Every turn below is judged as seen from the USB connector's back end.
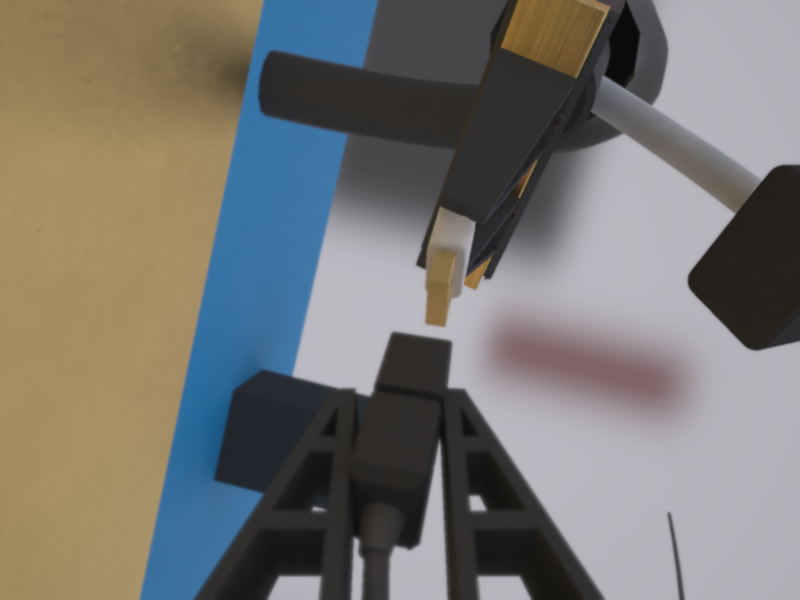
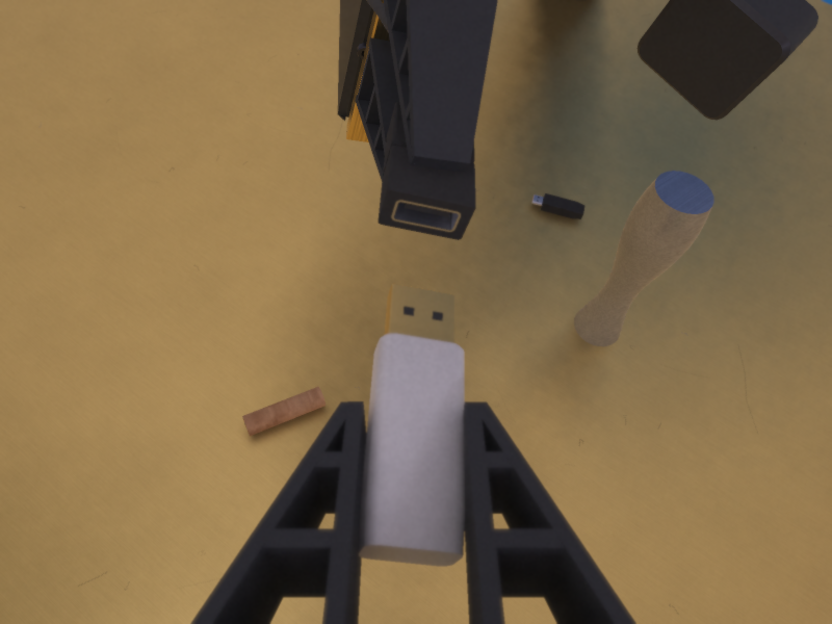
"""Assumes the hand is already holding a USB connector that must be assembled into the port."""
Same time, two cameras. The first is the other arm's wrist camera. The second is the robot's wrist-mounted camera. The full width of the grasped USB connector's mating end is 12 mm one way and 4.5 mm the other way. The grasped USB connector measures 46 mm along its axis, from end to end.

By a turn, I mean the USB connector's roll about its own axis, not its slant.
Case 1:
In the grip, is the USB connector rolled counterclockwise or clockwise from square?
clockwise
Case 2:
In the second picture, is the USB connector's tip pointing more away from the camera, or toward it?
away
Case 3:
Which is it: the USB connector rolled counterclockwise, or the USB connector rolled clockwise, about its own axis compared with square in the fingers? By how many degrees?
14° clockwise
